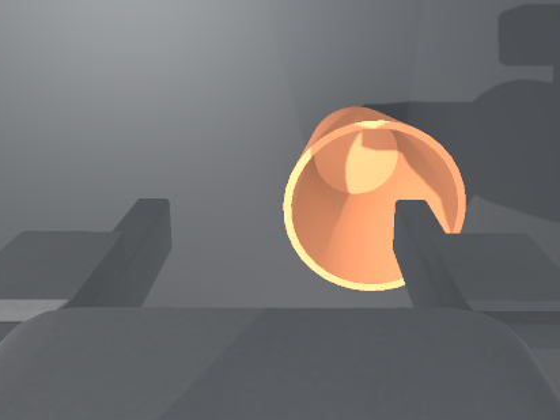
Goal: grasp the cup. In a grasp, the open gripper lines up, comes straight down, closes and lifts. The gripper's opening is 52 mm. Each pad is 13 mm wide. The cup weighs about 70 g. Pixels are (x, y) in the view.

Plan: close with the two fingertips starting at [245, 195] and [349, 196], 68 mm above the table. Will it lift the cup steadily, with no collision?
Yes.
